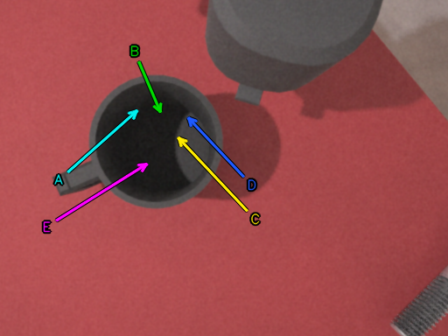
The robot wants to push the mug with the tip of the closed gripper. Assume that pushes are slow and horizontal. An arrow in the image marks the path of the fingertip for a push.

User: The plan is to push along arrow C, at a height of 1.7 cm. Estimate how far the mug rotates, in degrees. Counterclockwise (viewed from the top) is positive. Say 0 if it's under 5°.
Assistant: 33
